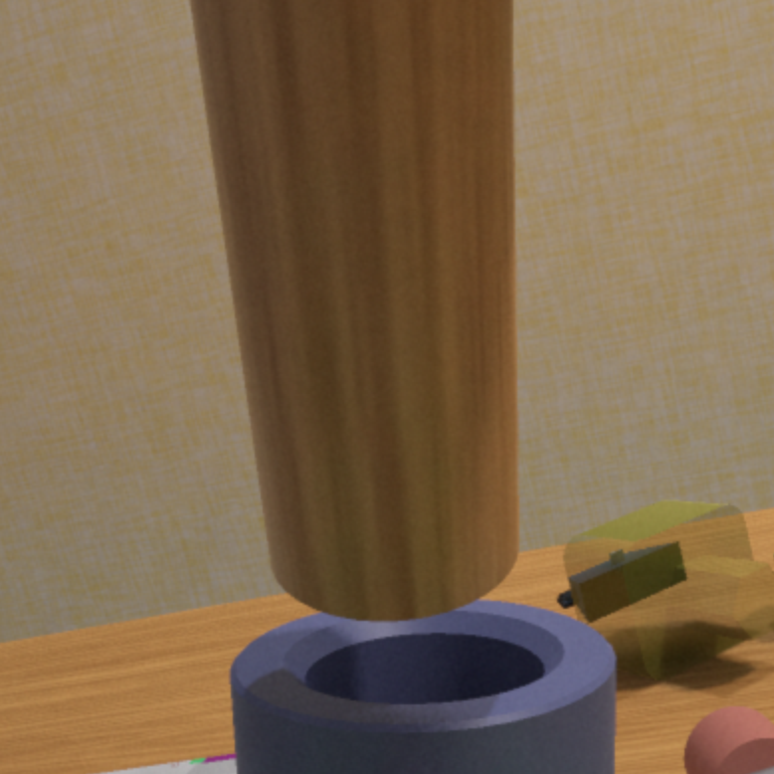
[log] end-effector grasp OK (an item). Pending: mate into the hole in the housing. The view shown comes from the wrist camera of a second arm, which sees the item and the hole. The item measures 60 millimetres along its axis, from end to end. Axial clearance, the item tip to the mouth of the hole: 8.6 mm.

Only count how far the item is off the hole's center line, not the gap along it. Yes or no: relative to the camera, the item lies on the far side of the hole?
No
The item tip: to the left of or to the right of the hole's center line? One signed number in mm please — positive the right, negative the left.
-2
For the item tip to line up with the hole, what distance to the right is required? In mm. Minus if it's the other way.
2
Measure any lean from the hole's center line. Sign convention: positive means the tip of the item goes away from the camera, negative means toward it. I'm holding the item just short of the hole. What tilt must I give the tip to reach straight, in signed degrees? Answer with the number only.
-19
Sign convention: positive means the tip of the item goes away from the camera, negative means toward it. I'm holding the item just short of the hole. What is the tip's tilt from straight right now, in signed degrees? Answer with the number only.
19
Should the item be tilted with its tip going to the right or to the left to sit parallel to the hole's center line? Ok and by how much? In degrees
left, 2°
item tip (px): [395, 546]
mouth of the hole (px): [425, 652]
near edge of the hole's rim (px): [428, 695]
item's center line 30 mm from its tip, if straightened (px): [377, 62]
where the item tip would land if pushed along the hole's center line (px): [400, 669]
